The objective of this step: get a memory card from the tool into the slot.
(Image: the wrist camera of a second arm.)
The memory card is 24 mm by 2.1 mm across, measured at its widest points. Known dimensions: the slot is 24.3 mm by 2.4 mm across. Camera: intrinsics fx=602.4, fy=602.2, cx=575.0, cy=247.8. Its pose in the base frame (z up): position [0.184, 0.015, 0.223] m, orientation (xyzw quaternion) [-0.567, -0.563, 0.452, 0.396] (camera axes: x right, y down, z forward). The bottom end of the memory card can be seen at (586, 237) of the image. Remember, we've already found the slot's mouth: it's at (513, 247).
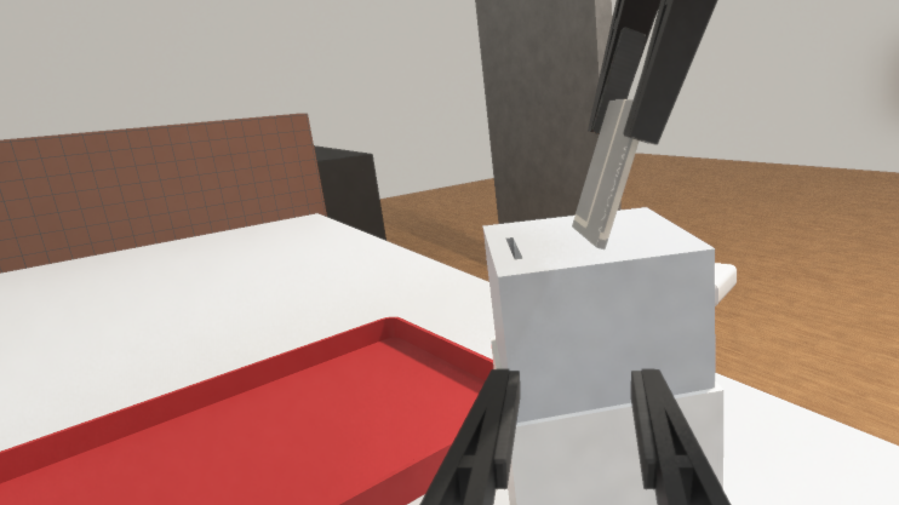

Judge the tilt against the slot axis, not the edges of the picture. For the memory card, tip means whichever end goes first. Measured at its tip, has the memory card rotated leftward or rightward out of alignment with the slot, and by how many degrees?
Leftward, 21°

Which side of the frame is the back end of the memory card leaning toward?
Right

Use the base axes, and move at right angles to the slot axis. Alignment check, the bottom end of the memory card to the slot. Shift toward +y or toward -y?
-y

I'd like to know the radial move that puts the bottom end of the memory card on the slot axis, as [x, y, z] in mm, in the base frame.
[-34.7, -23.0, 0.0]

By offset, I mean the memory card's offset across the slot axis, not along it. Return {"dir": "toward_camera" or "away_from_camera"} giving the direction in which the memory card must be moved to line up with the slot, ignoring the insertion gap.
{"dir": "away_from_camera"}

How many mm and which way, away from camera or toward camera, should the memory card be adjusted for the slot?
37 mm away from the camera.

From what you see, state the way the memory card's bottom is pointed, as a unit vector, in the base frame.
[0.14, -0.34, -0.93]

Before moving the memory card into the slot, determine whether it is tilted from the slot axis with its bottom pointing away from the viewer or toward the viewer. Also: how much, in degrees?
toward, 6°

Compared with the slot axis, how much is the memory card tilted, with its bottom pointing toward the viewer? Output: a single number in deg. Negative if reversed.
6

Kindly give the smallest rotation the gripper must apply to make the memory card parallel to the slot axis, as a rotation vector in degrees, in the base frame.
[20, 8, 0]
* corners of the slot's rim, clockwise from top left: (505, 238), (513, 237), (523, 258), (514, 259)
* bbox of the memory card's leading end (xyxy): [571, 227, 605, 250]
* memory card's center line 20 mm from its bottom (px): (612, 153)
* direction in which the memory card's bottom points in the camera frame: [-0.29, 0.95, 0.15]
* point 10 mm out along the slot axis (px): (510, 214)
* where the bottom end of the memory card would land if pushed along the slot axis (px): (589, 284)
